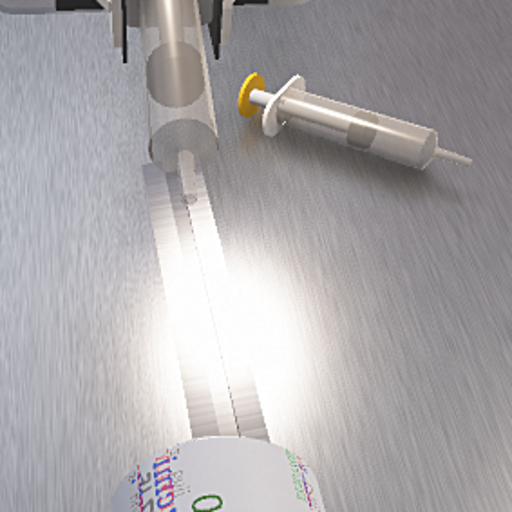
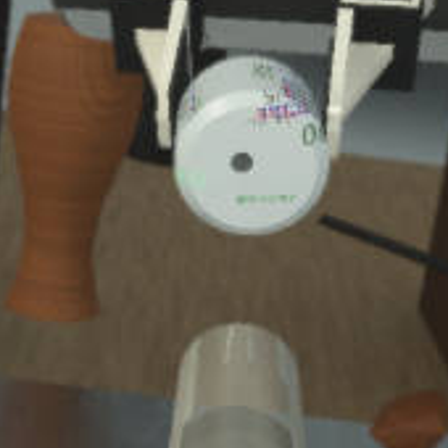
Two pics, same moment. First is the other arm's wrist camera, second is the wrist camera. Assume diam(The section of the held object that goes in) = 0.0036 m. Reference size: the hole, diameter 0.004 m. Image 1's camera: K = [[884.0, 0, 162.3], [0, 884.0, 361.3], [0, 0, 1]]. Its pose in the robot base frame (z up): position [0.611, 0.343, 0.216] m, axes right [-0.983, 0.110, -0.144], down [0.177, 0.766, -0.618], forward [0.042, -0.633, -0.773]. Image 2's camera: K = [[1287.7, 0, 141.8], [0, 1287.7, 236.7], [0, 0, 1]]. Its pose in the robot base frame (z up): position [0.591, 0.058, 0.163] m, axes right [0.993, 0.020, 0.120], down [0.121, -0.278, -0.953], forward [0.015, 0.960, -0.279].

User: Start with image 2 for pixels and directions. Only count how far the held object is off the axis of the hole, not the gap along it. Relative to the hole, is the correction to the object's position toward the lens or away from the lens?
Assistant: Away from the lens
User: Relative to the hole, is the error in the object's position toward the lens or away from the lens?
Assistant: Toward the lens
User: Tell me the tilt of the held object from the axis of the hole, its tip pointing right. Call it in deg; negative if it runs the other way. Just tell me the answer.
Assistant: 1.5
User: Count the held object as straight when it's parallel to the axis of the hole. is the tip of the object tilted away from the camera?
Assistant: yes
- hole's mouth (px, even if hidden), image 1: (226, 487)
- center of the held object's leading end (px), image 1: (189, 199)
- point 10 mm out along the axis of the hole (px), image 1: (216, 432)
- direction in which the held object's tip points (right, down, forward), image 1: [0.05, 0.77, -0.63]
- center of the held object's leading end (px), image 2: (239, 333)
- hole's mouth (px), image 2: (241, 162)
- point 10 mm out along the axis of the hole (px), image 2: (243, 182)
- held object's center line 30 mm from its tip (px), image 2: (237, 430)
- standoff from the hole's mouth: 67.7 mm
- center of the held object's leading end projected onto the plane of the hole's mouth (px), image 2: (227, 155)
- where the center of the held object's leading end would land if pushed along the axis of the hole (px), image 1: (244, 479)
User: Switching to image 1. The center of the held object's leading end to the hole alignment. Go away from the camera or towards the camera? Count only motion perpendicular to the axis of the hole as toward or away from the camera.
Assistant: away
